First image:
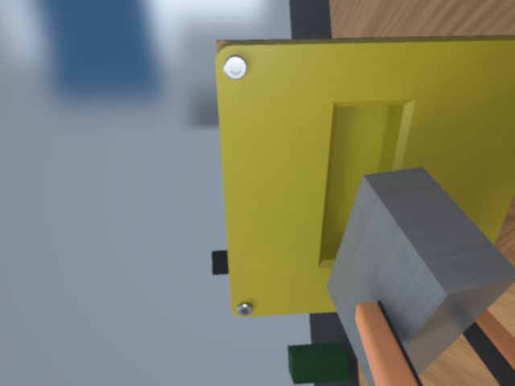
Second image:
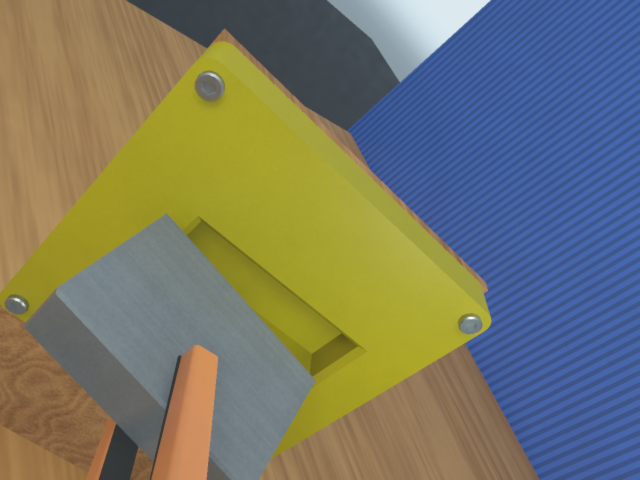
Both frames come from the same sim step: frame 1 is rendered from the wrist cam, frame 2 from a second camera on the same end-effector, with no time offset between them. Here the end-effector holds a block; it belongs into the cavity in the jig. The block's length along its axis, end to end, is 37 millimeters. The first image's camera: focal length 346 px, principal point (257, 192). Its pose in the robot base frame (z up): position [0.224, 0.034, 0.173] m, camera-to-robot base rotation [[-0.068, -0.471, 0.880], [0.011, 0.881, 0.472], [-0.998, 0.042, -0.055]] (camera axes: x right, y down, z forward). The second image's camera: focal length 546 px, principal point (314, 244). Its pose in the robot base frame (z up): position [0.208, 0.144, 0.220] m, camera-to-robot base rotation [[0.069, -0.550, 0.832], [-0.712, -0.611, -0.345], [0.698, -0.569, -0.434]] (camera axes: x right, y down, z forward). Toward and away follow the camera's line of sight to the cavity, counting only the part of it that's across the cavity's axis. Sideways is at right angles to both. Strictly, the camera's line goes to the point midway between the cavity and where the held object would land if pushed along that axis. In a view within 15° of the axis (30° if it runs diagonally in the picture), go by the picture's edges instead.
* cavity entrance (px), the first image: (360, 194)
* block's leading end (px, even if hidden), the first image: (366, 234)
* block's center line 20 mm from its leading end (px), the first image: (397, 287)
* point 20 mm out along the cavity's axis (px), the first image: (383, 226)
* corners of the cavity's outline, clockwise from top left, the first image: (339, 108), (407, 106), (377, 260), (323, 263)
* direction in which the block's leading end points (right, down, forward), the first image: [-0.24, -0.68, 0.69]
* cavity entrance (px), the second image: (259, 311)
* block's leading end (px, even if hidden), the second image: (223, 312)
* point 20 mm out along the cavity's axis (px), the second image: (247, 363)
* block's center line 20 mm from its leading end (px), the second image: (179, 359)
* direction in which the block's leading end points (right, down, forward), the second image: [0.38, -0.45, 0.81]
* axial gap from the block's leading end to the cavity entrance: 9 mm
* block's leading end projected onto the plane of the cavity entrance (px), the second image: (230, 290)
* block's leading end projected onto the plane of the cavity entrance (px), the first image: (357, 219)
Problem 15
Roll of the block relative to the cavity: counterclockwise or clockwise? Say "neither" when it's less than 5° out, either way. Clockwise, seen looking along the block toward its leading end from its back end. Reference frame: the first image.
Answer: neither
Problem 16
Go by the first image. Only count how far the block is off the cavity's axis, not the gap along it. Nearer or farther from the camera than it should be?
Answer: farther
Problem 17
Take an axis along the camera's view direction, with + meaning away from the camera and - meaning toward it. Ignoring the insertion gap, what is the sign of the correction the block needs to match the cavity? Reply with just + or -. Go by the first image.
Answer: -
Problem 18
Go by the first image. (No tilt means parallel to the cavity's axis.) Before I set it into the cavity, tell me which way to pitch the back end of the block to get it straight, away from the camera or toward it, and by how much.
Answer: Toward the camera by 19°
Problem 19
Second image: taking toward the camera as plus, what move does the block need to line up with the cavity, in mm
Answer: -5 mm
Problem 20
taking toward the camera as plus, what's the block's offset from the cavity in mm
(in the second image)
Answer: +5 mm
